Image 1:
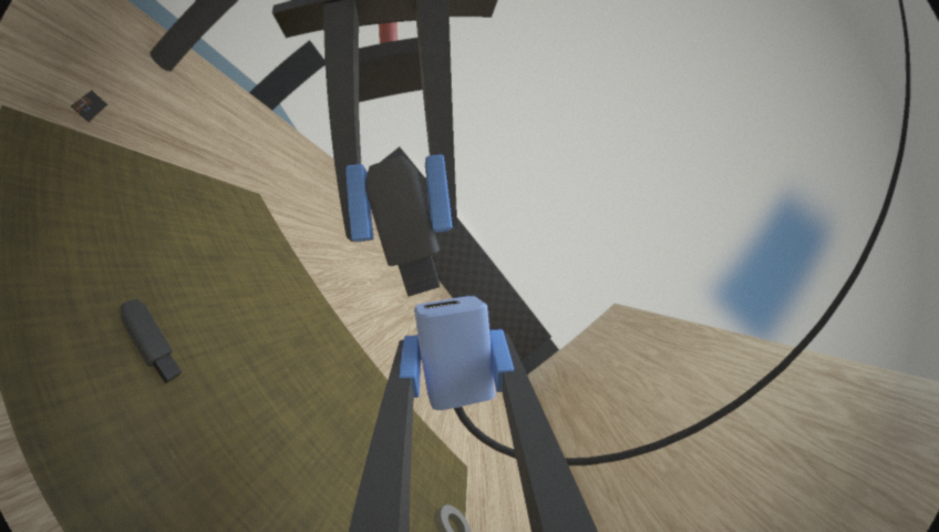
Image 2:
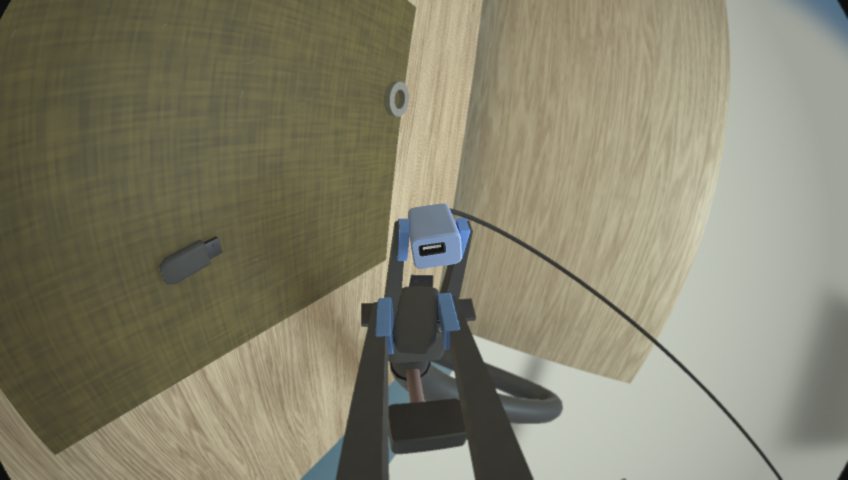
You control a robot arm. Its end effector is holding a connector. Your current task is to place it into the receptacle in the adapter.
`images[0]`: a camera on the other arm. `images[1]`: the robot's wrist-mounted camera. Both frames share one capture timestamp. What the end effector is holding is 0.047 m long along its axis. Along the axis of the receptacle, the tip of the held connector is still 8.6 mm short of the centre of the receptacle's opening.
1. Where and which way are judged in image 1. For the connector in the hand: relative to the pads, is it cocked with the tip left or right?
right
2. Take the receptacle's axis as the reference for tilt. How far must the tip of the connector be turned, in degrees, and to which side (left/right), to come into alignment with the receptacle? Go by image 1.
10 degrees, left
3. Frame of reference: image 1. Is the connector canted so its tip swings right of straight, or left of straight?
Right
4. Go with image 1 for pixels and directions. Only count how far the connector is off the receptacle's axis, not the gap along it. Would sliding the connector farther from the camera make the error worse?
No
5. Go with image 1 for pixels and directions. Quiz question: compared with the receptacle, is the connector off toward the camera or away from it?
Toward it
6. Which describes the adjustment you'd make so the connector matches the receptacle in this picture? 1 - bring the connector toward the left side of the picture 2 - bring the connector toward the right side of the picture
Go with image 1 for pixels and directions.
2
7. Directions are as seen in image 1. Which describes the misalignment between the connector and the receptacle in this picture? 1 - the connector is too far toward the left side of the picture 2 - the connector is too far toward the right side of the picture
1
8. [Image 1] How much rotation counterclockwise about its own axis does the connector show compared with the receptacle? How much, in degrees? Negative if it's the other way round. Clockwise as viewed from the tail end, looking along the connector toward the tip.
-5
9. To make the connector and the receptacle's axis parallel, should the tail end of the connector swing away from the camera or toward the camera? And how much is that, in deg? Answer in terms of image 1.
2° away
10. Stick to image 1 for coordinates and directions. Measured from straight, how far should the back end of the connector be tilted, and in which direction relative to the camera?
2°, away from the camera
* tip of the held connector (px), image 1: (423, 291)
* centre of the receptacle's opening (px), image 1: (441, 304)
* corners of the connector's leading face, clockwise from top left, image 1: (407, 294), (439, 284), (440, 287), (407, 297)
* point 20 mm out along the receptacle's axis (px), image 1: (436, 254)
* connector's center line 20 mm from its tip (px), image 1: (407, 236)
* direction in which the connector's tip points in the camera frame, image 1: [0.26, 0.95, 0.18]
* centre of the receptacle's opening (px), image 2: (432, 249)
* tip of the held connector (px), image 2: (422, 278)
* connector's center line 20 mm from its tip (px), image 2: (418, 304)
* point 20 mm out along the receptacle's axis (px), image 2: (437, 271)
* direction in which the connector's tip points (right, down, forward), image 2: [0.08, -0.52, 0.85]
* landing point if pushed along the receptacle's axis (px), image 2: (421, 268)
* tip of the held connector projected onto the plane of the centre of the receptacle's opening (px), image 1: (426, 314)
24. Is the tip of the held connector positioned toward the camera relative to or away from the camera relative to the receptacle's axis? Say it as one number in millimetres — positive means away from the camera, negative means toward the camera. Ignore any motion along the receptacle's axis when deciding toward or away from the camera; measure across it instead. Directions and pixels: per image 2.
11.2
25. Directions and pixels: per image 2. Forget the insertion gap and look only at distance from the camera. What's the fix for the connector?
Move it toward the camera.
